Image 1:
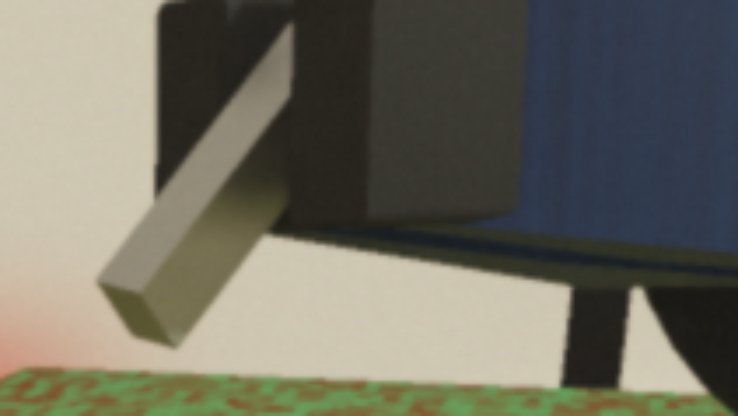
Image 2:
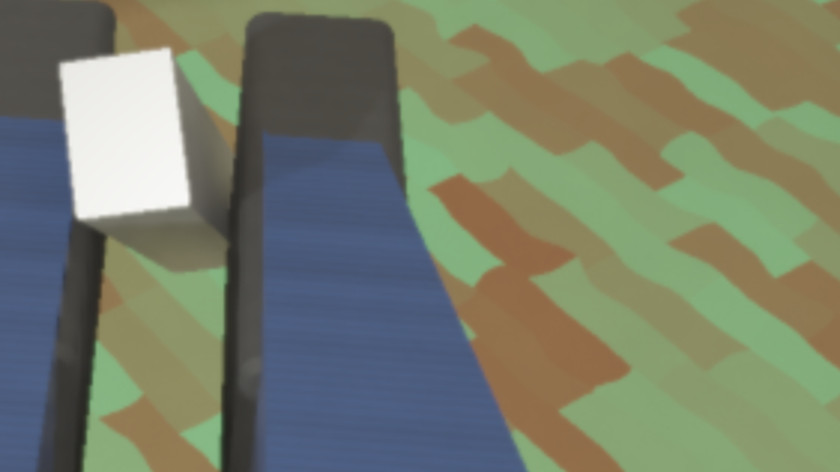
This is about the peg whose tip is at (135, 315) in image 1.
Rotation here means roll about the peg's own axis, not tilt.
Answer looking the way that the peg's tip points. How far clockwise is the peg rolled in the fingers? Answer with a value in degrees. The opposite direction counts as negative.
-10.9
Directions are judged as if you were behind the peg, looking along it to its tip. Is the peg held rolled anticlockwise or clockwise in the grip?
anticlockwise
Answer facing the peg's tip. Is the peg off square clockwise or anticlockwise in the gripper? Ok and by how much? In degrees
10.9° clockwise
